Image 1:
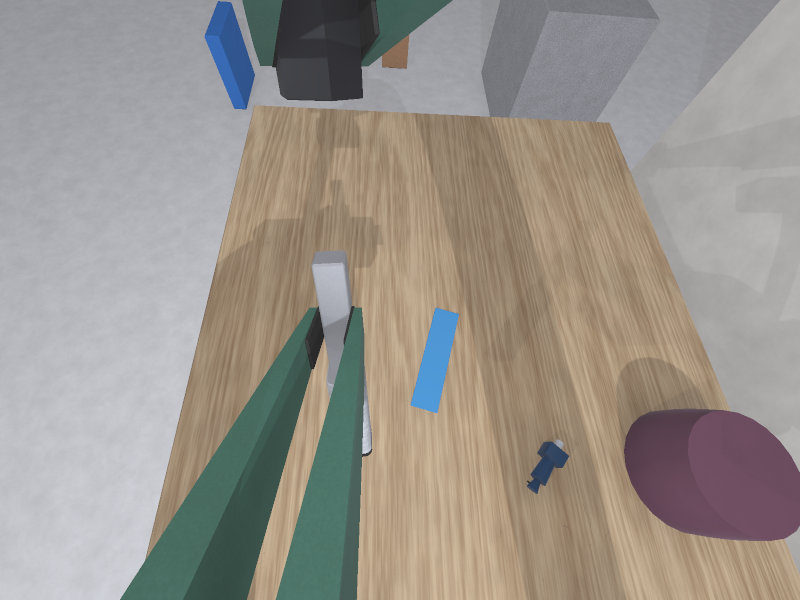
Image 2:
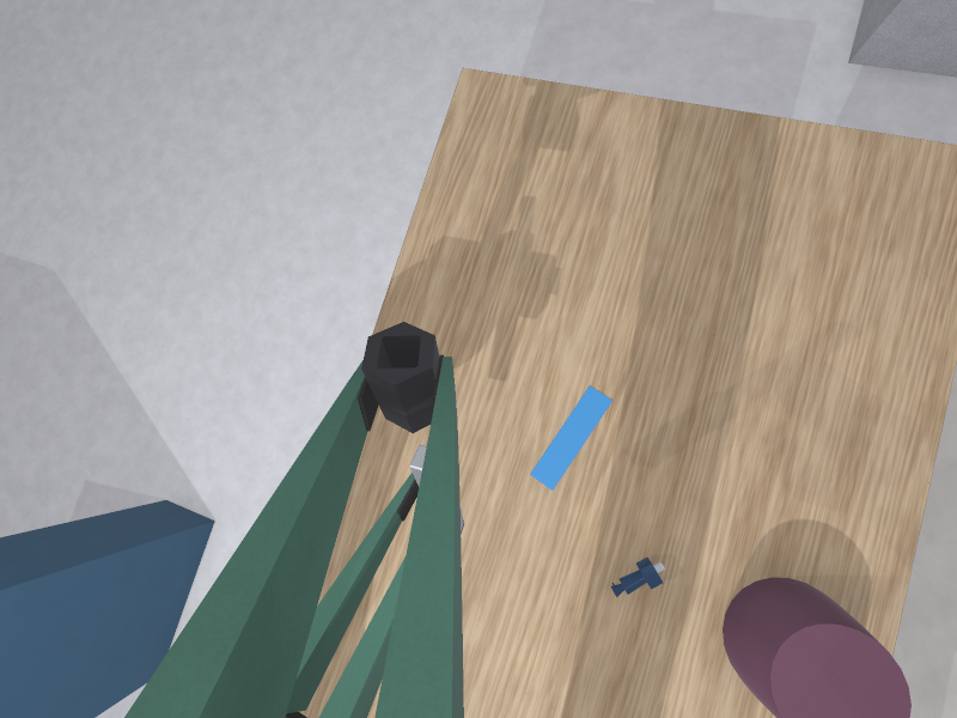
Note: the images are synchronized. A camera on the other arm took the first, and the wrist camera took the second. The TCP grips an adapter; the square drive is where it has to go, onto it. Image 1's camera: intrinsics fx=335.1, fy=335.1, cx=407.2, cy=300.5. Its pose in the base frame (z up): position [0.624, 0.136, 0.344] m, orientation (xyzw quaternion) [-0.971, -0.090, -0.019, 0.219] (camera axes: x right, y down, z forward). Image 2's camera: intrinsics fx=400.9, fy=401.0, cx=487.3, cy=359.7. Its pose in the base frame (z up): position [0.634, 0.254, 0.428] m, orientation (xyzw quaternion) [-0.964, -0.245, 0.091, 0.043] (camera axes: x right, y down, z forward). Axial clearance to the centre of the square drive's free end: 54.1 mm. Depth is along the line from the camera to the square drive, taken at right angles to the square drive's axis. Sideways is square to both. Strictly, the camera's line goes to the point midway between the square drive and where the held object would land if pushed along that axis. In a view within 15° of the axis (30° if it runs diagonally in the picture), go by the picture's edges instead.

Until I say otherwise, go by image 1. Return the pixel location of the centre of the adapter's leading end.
[321, 97]
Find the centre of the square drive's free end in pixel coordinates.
[329, 256]
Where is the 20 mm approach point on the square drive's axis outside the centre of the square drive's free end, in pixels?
[321, 207]
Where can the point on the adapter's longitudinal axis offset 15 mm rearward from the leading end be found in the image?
[314, 34]
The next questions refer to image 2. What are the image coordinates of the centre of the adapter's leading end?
[416, 403]
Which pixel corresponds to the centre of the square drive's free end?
[425, 458]
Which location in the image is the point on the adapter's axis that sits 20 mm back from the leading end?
[407, 375]
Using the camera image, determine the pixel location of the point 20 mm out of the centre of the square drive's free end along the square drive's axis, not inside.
[419, 439]
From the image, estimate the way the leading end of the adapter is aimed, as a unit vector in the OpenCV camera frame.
[0.02, 0.59, 0.81]
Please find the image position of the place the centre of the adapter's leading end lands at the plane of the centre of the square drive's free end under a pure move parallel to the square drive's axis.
[434, 461]
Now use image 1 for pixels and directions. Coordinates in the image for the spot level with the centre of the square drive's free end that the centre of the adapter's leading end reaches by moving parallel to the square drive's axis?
[341, 256]
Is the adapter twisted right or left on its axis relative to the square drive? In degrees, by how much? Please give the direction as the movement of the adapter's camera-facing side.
17.7° right
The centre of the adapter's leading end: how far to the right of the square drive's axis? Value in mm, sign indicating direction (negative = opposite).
4.7
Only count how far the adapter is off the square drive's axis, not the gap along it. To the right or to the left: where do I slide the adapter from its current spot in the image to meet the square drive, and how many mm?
To the left, 4.7 mm
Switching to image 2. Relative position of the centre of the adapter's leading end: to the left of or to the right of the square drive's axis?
right
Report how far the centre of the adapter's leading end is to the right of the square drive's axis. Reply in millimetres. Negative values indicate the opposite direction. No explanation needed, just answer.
3.5
